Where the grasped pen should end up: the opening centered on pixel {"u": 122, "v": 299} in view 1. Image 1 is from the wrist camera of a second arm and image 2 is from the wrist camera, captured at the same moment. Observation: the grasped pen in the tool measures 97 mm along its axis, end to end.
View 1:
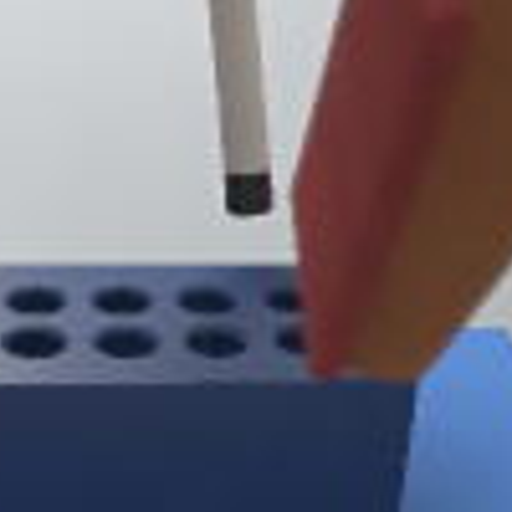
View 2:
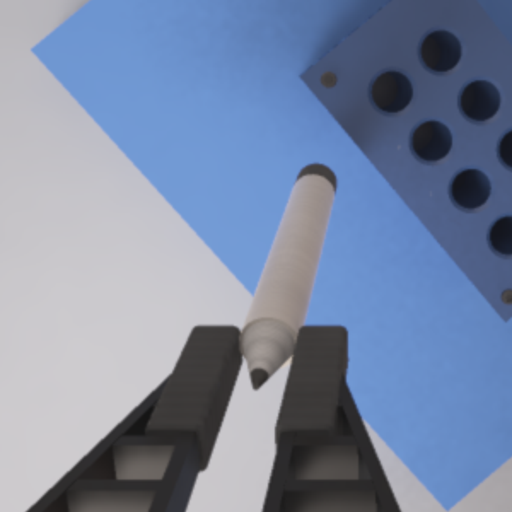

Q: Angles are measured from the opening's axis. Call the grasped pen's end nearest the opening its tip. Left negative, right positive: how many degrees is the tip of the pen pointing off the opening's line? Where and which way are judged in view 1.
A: 7°

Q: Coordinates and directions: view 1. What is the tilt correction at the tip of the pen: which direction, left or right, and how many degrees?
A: Left, 7°

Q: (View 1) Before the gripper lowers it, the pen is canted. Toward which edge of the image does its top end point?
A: Left

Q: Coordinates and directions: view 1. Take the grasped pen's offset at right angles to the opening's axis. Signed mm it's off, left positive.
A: -26.7 mm

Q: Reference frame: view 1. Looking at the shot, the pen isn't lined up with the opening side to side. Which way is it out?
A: Right

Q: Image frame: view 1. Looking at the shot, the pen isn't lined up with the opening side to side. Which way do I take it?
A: Left

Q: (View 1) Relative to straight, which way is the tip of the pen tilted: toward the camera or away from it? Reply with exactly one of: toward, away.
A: toward

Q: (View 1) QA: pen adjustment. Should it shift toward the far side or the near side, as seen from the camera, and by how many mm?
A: Near side, 34.1 mm
